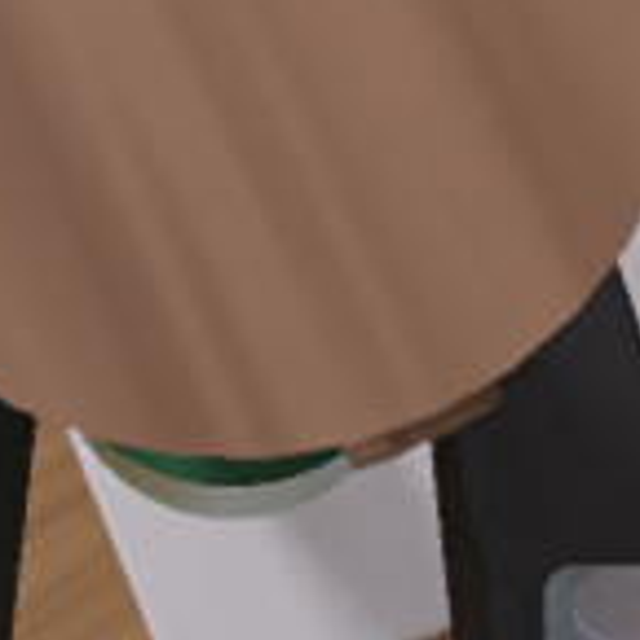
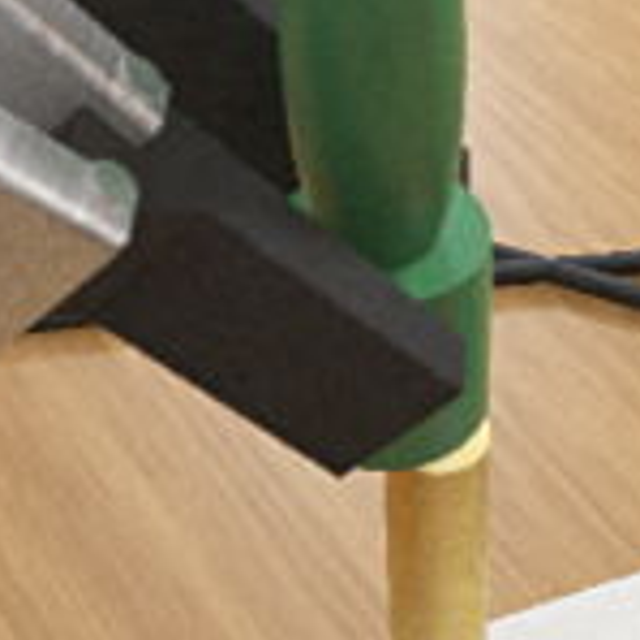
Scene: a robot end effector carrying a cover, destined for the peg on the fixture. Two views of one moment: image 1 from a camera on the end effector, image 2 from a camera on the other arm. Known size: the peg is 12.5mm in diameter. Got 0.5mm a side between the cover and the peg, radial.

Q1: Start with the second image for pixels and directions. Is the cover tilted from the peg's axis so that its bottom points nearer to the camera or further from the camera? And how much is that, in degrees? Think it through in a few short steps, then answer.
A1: If it were straight, the cover would be seen about 49° from end-on
It's seen about 46° from end-on
Its top leans 49 - 46 = 3° nearer to the camera, so its bottom points further from the camera
Final answer: Further, 3 degrees

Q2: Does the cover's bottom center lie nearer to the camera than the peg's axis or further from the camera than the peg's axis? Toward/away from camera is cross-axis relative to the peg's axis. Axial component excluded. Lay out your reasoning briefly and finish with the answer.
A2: Bottom at (388, 398), peg at (436, 435)
Gap along the axis ≈ 6.7 mm
Pushed straight on, it lands at (389, 443)
Its miss has a component of 6.4 px nearer to the camera
Scale that way ≈ 5.9 px/mm
Offset = 6.4 / 5.9 = 1.1 mm
Final answer: Nearer

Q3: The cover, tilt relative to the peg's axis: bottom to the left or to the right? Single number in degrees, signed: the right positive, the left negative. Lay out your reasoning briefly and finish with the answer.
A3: Bottom at (388, 398)
30 mm back along its center line: (379, 184)
If it were straight, that would be at (380, 175)
The difference has a component of 0.8 px to the left
At about 9.83 px/mm, that's 0.8 / 9.83 = 0.1 mm
Its top leans asin(0.1 / 30) = 0° that way
Final answer: 0
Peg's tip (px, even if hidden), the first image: (216, 264)
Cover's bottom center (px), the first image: (232, 331)
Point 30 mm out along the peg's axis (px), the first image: (185, 176)
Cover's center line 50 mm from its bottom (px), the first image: (232, 175)
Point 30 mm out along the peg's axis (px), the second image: (433, 221)
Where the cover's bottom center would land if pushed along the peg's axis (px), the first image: (237, 345)

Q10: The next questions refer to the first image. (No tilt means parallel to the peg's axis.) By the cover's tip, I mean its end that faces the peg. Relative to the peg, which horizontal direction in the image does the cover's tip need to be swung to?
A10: Right

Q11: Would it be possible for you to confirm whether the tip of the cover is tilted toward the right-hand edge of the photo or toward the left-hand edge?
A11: It is tilted toward the left-hand edge.
